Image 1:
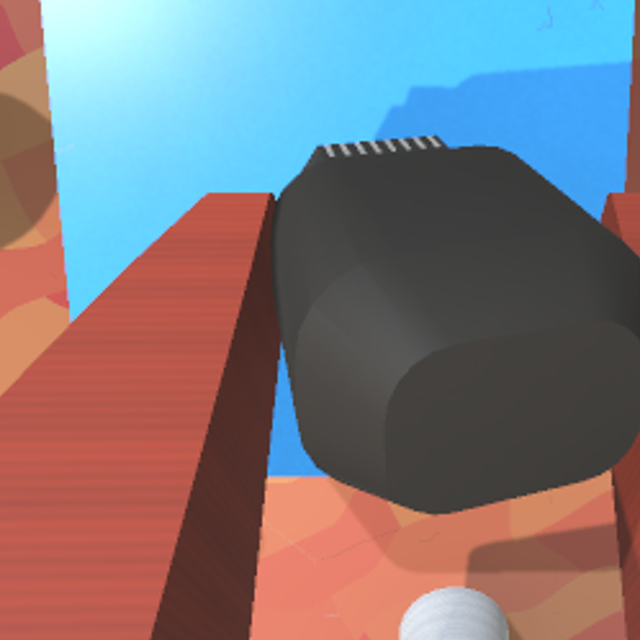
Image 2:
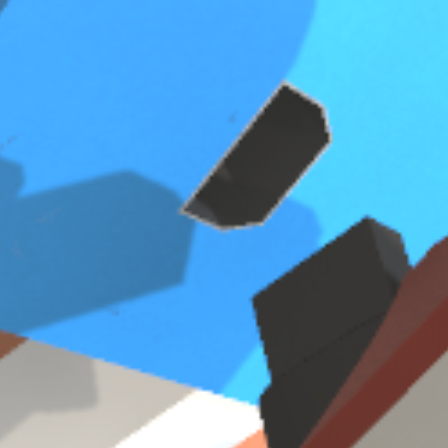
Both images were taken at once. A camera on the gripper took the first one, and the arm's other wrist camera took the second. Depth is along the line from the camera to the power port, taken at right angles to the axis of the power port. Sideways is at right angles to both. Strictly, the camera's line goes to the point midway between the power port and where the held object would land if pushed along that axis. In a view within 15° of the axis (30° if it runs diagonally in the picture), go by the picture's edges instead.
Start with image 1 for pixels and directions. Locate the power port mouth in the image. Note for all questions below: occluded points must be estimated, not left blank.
[358, 220]
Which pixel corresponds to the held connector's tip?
[378, 185]
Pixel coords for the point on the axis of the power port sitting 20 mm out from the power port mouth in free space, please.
[335, 312]
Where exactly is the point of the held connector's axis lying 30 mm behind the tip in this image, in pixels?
[477, 344]
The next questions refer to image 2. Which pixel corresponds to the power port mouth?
[264, 166]
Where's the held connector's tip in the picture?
[335, 269]
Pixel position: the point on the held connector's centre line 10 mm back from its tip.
[357, 347]
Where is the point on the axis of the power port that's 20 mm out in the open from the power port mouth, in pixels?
[345, 285]
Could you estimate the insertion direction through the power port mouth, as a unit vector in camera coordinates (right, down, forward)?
[-0.43, -0.71, 0.56]
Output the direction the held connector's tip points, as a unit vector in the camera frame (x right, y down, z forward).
[-0.23, -0.87, 0.43]
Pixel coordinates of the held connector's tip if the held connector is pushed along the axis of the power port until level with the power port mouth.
[296, 213]
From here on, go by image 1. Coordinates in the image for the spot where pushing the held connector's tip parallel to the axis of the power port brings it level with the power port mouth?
[385, 152]
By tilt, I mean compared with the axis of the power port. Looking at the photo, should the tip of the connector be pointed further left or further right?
It should be pointed further right.
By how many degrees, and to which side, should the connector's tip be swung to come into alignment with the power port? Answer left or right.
16.2 degrees, right
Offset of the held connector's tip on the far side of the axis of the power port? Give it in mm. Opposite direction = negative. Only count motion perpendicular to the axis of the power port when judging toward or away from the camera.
-9
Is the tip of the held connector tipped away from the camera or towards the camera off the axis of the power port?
Away
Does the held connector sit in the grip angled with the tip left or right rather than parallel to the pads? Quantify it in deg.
Left, 16.8°
